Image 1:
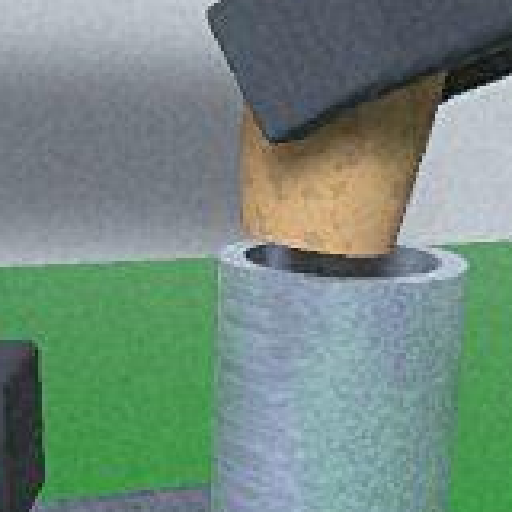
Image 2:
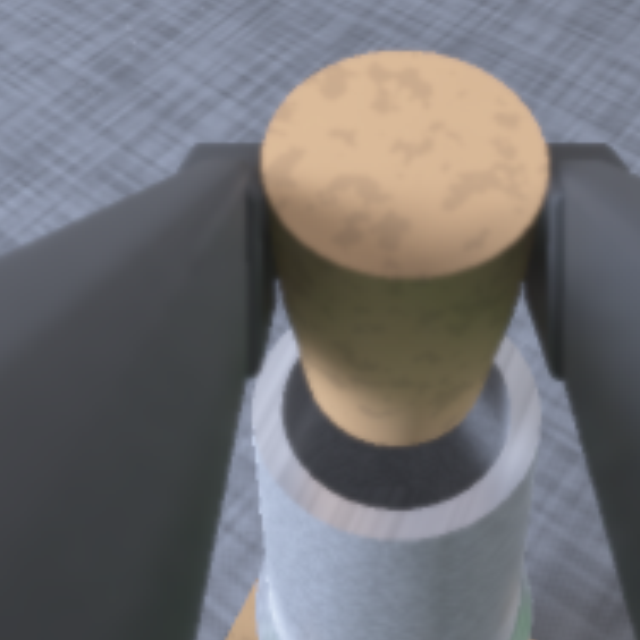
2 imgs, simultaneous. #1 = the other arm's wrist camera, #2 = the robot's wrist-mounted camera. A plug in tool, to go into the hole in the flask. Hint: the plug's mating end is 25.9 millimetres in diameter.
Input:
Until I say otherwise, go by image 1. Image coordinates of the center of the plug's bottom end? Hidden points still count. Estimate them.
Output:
(317,234)

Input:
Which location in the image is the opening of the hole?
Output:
(343,257)

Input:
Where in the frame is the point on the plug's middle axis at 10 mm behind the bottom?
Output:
(329,162)

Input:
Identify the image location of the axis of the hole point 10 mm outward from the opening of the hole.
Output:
(347,183)

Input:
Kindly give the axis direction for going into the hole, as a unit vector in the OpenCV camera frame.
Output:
[-0.04, 0.99, 0.14]

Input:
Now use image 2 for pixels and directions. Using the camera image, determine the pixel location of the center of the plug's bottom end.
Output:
(395,361)

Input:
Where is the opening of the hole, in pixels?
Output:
(395,404)

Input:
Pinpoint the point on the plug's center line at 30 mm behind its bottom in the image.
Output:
(402,208)

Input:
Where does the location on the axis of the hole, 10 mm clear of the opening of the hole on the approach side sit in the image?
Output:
(396,350)

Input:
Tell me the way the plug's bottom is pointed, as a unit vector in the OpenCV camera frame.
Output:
[0.00, 0.71, 0.70]

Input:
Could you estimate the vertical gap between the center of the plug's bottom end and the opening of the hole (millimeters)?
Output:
2.7 mm

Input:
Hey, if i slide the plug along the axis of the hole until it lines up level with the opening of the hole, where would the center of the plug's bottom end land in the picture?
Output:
(395,375)

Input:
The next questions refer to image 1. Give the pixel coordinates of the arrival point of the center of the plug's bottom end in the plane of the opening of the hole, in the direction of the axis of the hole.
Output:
(316,254)

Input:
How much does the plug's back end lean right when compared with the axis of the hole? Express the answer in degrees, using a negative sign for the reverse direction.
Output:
6.7

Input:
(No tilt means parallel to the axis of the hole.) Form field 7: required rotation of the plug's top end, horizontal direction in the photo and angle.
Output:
Left, 6.7°

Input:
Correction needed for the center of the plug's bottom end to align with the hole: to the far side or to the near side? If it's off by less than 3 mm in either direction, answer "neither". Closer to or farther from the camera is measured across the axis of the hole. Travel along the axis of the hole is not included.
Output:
neither

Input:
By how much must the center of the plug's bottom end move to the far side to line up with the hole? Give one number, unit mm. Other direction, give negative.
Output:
-1.6

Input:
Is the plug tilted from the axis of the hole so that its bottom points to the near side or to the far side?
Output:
Far side

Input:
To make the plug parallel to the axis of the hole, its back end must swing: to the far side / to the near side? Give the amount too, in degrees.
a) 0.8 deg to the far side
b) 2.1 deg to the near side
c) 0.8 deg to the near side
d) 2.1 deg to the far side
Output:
d

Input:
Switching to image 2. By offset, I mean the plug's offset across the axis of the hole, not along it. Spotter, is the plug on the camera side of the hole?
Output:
No

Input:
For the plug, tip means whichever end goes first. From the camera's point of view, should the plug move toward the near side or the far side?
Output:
Toward the near side.
